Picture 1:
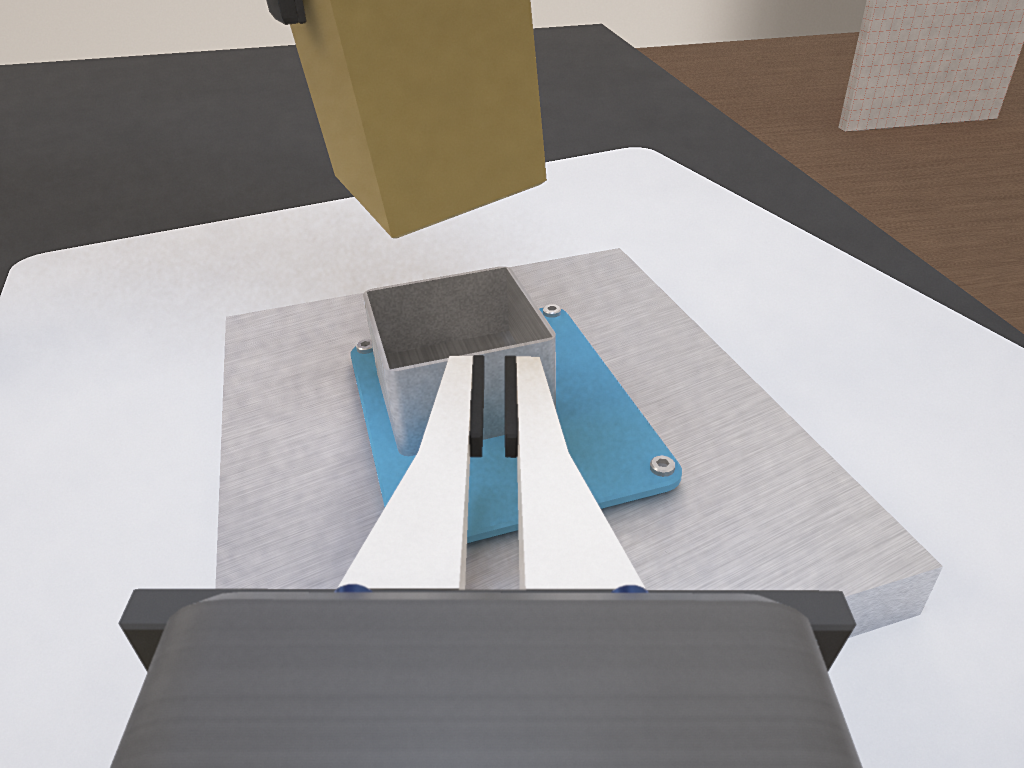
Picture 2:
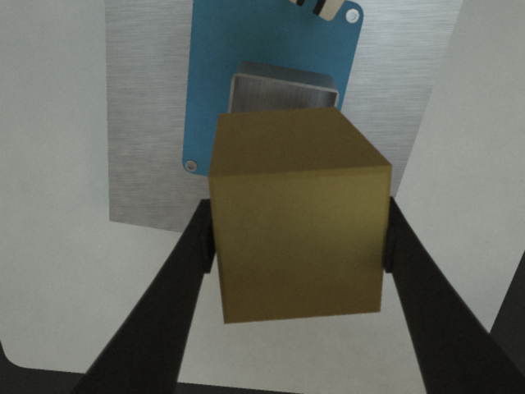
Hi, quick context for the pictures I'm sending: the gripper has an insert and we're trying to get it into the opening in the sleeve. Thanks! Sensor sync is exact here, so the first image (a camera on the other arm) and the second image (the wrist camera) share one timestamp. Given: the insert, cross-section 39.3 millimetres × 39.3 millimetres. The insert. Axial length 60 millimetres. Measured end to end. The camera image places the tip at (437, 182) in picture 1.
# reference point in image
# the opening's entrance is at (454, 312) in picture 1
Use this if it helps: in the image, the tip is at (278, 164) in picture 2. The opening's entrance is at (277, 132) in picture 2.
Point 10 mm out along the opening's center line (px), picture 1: (450, 280)
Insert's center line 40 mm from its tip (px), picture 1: (401, 4)
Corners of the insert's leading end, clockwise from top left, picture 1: (342, 180), (470, 136), (540, 184), (396, 238)
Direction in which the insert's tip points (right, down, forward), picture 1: [0.12, 0.74, 0.66]
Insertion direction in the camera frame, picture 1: [0.04, 0.81, 0.59]
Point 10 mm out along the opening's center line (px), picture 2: (276, 140)
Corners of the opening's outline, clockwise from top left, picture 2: (235, 75), (337, 92), (315, 184), (223, 168)
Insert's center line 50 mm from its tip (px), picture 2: (296, 232)
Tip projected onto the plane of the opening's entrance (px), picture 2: (281, 129)
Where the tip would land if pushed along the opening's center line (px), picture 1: (451, 317)
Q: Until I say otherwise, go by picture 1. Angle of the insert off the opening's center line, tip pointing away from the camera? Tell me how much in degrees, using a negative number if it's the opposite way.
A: 5.6
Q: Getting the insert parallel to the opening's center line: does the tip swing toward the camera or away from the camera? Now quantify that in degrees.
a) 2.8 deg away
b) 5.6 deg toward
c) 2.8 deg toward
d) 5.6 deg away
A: b
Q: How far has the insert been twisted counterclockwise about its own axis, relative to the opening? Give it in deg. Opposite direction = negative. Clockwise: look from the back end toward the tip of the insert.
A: 11.6
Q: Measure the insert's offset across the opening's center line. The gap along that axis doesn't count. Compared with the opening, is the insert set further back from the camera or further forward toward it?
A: Further forward
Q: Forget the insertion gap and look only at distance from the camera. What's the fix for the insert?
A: Move it away from the camera.
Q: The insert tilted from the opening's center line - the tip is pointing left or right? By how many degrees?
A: Right, 5.1 deg
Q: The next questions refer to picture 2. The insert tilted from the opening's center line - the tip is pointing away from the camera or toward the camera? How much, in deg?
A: Away, 4.0 deg
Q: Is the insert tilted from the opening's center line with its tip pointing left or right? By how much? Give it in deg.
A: Left, 6.4 deg
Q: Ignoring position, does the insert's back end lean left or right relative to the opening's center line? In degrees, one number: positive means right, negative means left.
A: 6.4
